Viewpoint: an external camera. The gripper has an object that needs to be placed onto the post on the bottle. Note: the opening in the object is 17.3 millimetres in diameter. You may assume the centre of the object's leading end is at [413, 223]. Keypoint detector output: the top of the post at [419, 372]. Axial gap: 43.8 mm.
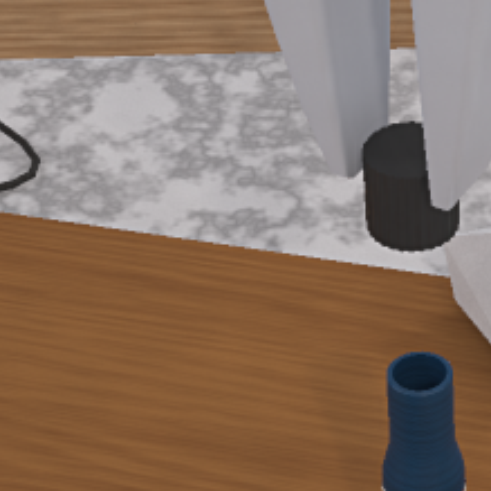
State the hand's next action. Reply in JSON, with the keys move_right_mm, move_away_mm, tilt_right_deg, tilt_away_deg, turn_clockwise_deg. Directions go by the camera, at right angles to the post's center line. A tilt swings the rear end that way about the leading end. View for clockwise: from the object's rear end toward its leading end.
{"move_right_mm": 0.0, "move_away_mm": -0.6, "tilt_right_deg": 0, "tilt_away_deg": 0, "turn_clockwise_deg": 0}
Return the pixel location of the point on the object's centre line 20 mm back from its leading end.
[410, 149]
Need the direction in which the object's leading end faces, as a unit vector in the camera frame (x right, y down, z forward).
[0.01, 0.70, 0.71]
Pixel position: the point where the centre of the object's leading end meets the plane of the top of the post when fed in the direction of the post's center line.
[419, 370]
